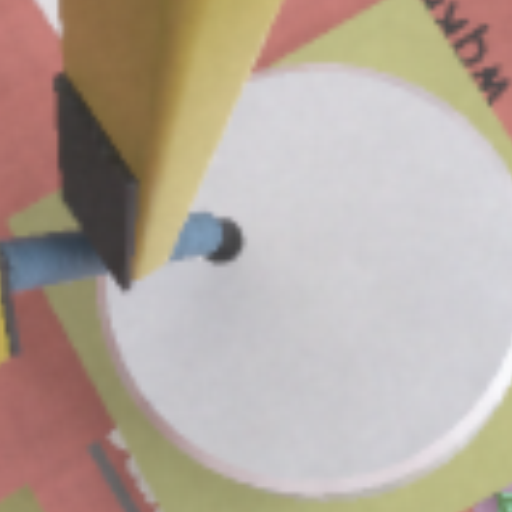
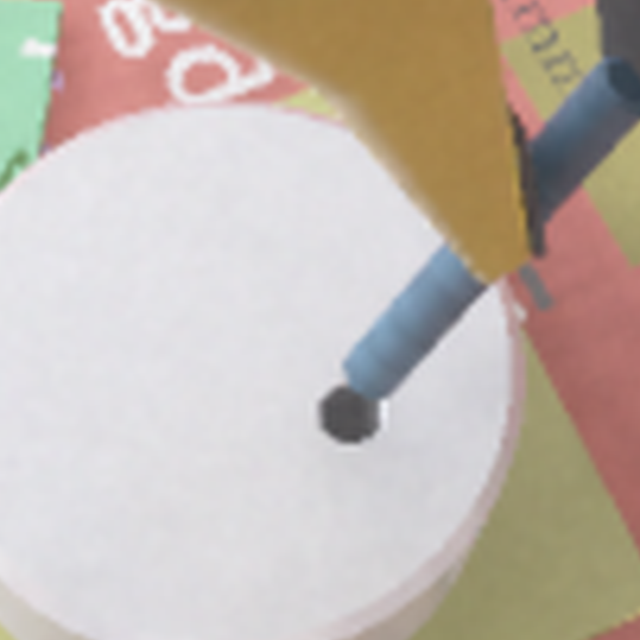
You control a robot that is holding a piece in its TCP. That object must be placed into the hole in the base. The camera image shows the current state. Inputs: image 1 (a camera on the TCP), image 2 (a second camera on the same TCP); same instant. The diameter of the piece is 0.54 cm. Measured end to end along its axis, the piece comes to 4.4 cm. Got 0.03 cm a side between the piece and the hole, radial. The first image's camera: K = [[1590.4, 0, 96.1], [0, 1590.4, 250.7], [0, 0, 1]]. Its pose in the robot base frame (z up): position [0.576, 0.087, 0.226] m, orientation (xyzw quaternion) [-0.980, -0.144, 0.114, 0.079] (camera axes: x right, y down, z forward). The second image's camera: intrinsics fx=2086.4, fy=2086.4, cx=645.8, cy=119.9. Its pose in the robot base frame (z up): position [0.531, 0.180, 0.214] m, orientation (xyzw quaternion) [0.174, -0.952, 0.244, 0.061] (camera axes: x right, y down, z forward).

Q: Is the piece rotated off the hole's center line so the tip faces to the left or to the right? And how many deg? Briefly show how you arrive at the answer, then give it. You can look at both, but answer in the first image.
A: Tip at (204, 232)
30 mm back along its center line: (71, 255)
If it were straight, that would be at (165, 175)
The difference has a component of 100.4 px to the left
At about 9.35 px/mm, that's 100.4 / 9.35 = 10.7 mm
Its tail end leans asin(10.7 / 30) = 21° that way, so its tip points to the right
Answer: Right, 21°
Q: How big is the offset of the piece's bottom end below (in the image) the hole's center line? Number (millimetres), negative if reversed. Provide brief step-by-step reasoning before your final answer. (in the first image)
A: Tip at (204, 232), hole at (219, 240)
Gap along the axis ≈ 8.2 mm
Pushed straight in, it lands at (213, 245)
Its miss has a component of 4.8 px toward the bottom of the picture
Scale that way ≈ 7.71 px/mm
Offset = 4.8 / 7.71 = 0.6 mm
Answer: 0.6
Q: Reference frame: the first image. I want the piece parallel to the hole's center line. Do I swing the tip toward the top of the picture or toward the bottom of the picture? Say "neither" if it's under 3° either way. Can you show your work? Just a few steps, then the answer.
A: Tip at (204, 232)
30 mm back along its center line: (71, 255)
If it were straight, that would be at (165, 175)
The difference has a component of 69.2 px toward the bottom of the picture
At about 9.29 px/mm, that's 69.2 / 9.29 = 7.4 mm
Its tail end leans asin(7.4 / 30) = 14° that way, so its tip points toward the top of the picture
Answer: Down
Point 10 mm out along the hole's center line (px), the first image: (209, 224)
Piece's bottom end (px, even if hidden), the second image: (367, 376)
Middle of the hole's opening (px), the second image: (351, 412)
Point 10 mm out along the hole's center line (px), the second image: (360, 376)
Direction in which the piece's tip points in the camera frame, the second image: [-0.53, 0.59, 0.61]
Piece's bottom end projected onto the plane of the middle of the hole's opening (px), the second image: (360, 406)
